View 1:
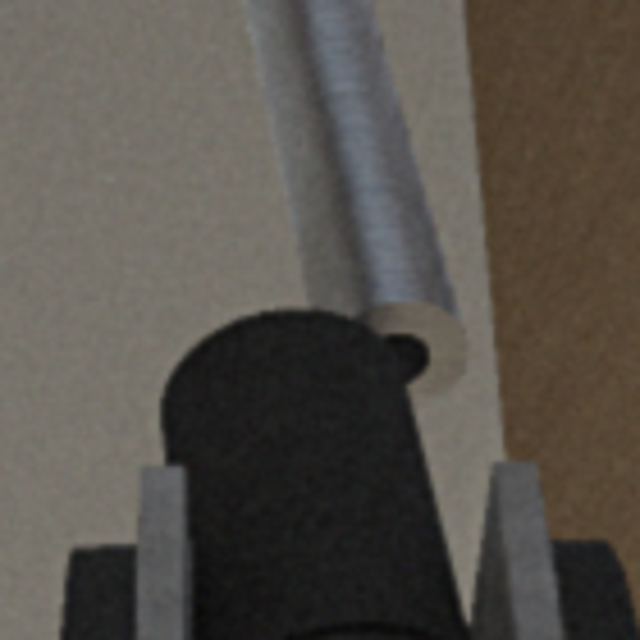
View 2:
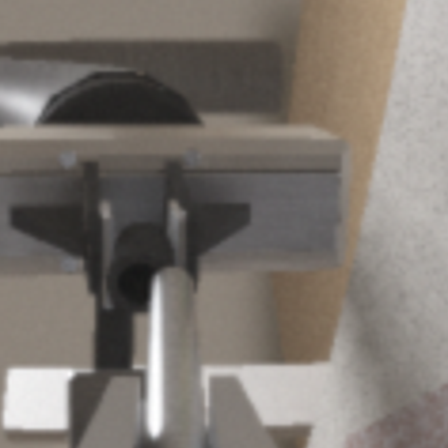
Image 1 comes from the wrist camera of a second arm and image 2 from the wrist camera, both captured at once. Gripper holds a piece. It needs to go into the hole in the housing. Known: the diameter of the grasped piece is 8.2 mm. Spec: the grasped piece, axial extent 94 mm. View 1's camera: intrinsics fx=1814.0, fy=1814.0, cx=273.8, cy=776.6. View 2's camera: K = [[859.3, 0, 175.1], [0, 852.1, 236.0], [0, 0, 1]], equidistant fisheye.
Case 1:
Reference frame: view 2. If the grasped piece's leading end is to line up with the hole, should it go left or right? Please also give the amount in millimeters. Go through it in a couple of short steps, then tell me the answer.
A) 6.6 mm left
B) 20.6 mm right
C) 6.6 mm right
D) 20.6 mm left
Tip at (172, 286), hole at (139, 283)
Gap along the axis ≈ 3.0 mm
Pushed straight in, it lands at (172, 282)
Its miss has a component of 33.1 px right
Scale that way ≈ 5.02 px/mm
Offset = 33.1 / 5.02 = 6.6 mm
Final answer: A
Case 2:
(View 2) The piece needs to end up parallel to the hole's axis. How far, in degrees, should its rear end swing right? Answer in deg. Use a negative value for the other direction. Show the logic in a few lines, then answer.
Tip at (172, 286)
50 mm back along its center line: (175, 390)
If it were straight, that would be at (175, 390)
The difference has a component of 0.0 px left
At about 7.12 px/mm, that's 0.0 / 7.12 = 0.0 mm
Its rear end leans asin(0.0 / 50) = 0° that way
Final answer: 0
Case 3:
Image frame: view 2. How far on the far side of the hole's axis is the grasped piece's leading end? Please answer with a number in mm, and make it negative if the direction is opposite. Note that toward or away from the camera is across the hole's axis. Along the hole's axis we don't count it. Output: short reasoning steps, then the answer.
View 2: tip at (172, 286), hole at (139, 283)
View 1: tip at (395, 361), hole at (283, 403)
Let g be the gap along the axis, d the offset away from view 2's camera, and s the offset to the right in view 2
s ≈ 6.6 mm
In view 2 it looks 0.0 mm out along the axis: 0.29 g + 0.95 d - 0.06 s = 0.0
In view 1 it looks 1.1 mm out along the axis: 0.67 g + 0.73 d - 0.08 s = 1.1
Solving: g = 3.0 mm, d = -0.5 mm
Final answer: -0.5
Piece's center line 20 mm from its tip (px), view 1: (342, 145)
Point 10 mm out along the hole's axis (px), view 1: (260, 284)
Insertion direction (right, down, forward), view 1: [0.12, 0.80, -0.59]
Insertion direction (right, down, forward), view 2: [-0.01, -0.24, 0.97]
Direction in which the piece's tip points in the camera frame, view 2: [-0.01, -0.24, 0.97]
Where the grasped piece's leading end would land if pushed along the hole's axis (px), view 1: (404, 397)
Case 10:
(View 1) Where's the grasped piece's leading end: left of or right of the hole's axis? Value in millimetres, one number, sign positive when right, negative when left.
6.4
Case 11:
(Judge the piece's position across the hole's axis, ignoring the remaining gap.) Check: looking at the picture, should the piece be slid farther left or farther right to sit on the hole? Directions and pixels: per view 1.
Farther left
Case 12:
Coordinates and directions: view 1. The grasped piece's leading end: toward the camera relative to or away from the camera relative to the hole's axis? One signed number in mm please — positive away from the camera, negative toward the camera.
1.6
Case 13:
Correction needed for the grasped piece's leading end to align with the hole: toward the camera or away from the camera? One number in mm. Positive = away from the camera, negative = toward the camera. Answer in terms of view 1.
-1.6
